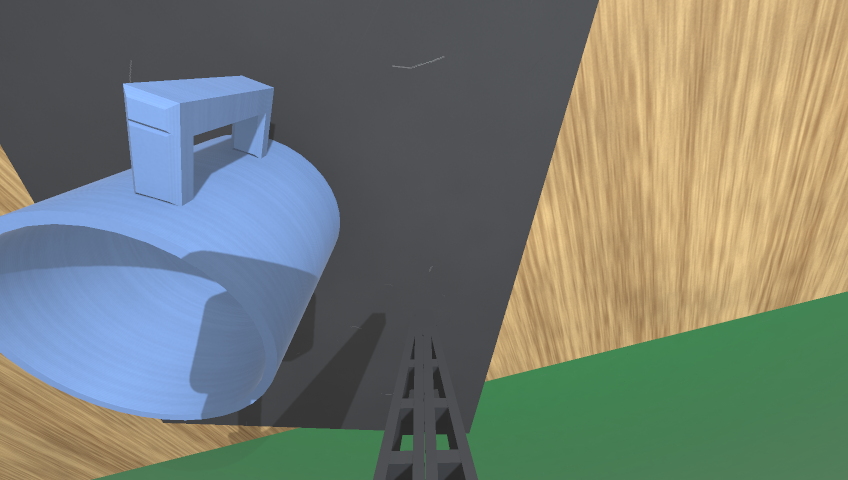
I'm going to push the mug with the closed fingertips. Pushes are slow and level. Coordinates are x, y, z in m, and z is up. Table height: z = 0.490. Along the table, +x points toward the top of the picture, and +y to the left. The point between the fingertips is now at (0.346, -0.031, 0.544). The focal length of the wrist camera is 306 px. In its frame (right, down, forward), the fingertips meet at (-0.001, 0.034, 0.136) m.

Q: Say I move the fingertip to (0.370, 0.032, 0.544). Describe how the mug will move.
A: It slides along with almost no turn.

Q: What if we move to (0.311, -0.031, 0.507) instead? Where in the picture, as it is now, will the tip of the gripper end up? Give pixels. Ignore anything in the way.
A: (422, 316)

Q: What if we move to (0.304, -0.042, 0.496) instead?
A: (439, 311)
